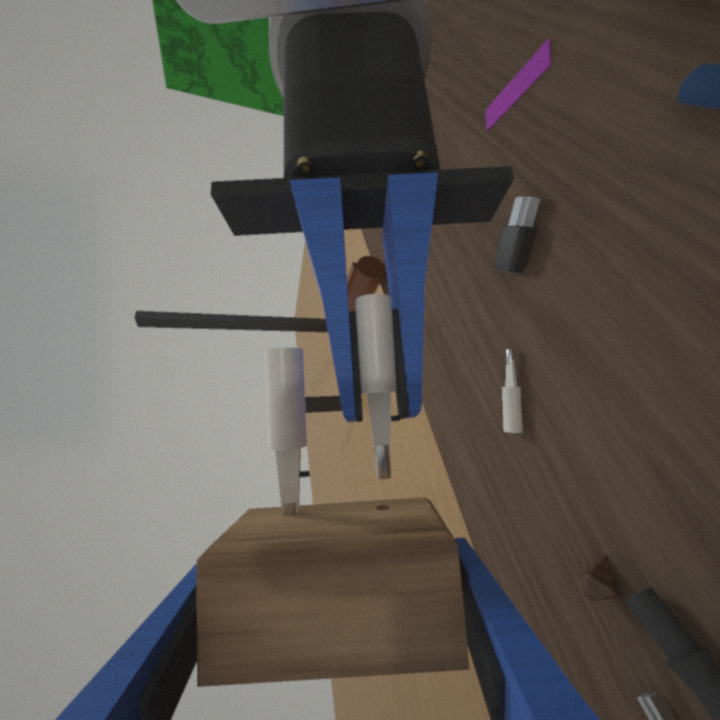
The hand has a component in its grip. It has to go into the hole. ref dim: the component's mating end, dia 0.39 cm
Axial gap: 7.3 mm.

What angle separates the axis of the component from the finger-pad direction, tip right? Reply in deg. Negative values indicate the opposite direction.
-1

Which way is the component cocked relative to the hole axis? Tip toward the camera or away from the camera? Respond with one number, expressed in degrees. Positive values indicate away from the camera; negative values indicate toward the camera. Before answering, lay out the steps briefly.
If it were straight, the component would be seen about 76° from end-on
It's seen about 76° from end-on
Its tail end leans 76 - 76 = 0°
Answer: 0

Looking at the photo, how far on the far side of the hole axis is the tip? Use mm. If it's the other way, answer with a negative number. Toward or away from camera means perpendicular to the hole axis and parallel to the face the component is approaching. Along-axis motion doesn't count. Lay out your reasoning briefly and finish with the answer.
Tip at (383, 477), hole at (383, 507)
Gap along the axis ≈ 7.3 mm
Pushed straight in, it lands at (386, 505)
Its miss has a component of 1.4 px away from the camera
Scale that way ≈ 1.29 px/mm
Offset = 1.4 / 1.29 = 1.1 mm
Answer: +1.1

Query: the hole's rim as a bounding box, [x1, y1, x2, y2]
[375, 504, 391, 510]

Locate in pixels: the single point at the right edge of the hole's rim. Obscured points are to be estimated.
(391, 507)

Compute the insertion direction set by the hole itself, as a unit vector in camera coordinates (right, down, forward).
[0.07, 0.99, -0.12]

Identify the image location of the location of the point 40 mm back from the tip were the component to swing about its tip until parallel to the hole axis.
(373, 331)

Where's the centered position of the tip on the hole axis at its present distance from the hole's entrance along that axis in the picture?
(381, 478)
